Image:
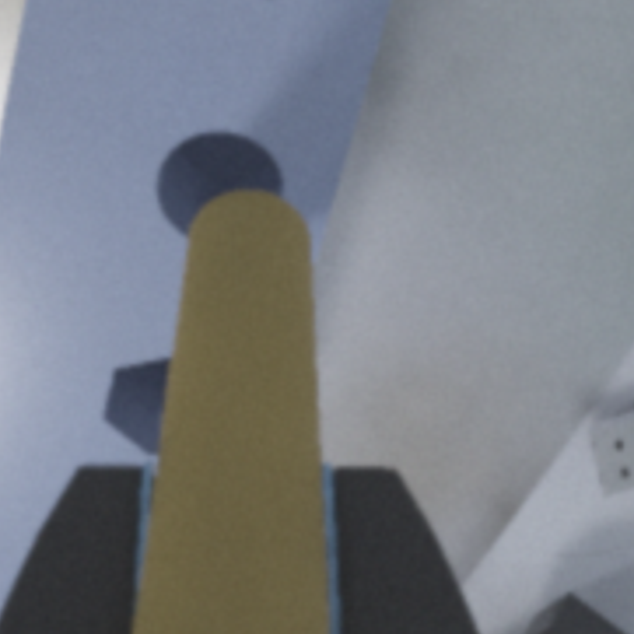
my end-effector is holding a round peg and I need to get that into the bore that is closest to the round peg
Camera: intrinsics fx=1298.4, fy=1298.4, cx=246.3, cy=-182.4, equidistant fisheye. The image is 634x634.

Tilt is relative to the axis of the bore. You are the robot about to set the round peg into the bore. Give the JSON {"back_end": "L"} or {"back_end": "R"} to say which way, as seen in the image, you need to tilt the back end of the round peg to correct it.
{"back_end": "L"}
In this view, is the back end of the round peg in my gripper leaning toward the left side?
No
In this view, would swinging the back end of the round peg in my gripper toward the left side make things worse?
No
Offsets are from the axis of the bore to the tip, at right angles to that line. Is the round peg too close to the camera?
No.
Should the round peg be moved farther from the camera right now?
No
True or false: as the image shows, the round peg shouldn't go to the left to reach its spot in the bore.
False
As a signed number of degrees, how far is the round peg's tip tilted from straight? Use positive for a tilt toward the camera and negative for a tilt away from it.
+2°
